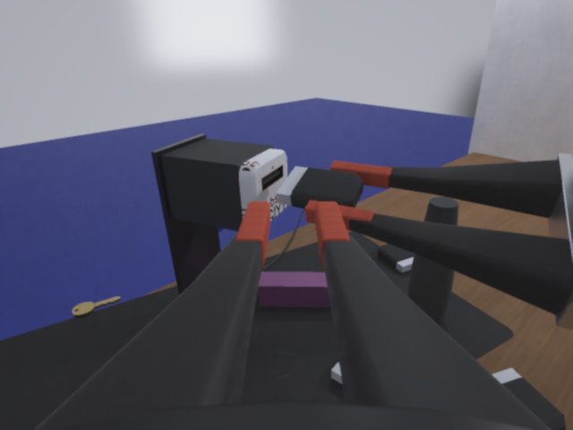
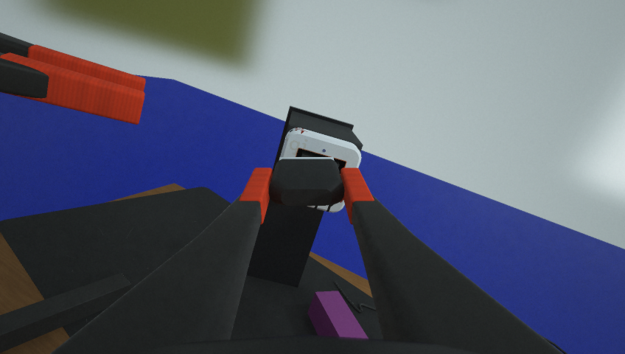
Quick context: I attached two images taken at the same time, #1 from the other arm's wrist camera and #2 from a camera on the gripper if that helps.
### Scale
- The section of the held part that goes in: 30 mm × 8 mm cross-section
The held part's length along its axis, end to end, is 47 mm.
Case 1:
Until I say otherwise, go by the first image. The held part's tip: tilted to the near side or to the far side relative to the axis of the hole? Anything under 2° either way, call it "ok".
ok
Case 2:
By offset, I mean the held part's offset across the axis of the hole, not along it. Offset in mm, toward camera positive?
8.8 mm
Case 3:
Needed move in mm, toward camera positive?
-8.8 mm
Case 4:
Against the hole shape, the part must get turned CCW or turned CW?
CW
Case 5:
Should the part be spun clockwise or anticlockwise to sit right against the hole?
clockwise
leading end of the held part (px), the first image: (286, 184)
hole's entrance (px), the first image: (273, 177)
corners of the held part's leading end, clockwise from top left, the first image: (295, 166), (296, 175), (277, 203), (275, 193)
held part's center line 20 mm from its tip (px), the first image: (315, 188)
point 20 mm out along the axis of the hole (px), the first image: (299, 181)
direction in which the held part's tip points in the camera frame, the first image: [-0.90, -0.18, 0.39]
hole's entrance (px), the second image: (320, 161)
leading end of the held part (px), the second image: (306, 163)
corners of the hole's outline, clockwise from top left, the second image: (298, 148), (346, 161), (341, 174), (294, 161)
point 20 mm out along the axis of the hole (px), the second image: (322, 171)
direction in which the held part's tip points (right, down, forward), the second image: [0.00, -0.35, 0.94]
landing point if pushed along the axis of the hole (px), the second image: (306, 156)
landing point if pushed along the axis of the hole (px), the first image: (266, 181)
